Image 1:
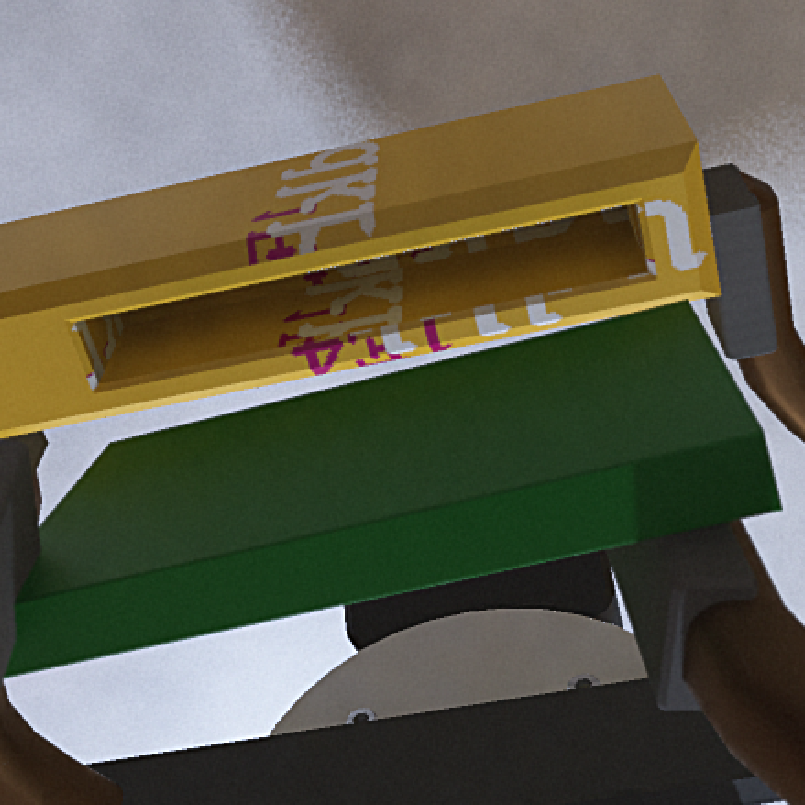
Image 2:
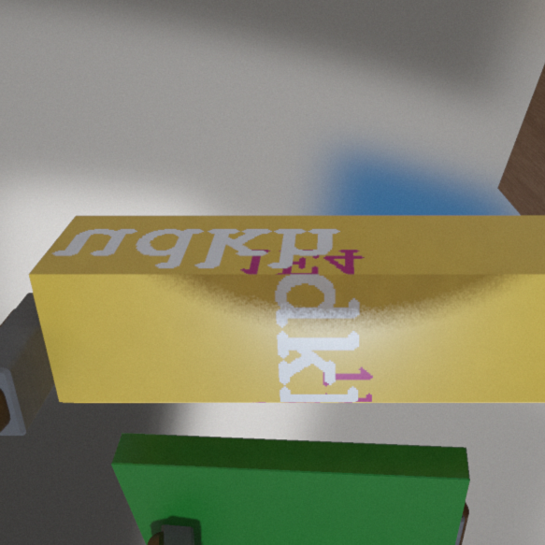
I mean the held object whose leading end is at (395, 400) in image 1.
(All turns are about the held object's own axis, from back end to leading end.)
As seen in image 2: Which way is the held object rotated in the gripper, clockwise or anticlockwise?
clockwise
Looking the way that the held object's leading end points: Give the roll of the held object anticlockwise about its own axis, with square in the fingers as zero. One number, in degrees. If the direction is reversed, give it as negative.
16
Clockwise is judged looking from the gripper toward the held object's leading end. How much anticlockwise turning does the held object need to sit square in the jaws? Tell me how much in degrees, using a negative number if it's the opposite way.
-16
